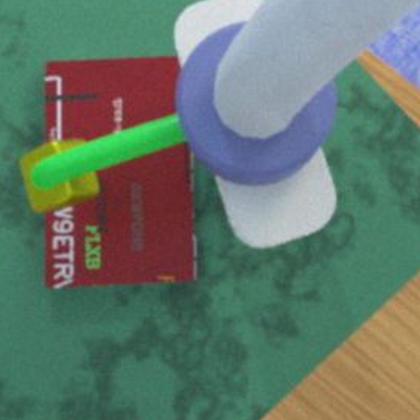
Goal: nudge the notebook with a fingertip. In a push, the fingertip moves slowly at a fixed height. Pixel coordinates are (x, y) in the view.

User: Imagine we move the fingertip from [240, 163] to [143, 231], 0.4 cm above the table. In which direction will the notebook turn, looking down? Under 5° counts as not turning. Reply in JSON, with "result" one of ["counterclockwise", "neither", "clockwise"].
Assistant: {"result": "clockwise"}

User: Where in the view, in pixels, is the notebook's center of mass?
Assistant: [119, 169]

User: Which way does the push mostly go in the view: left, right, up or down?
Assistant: left
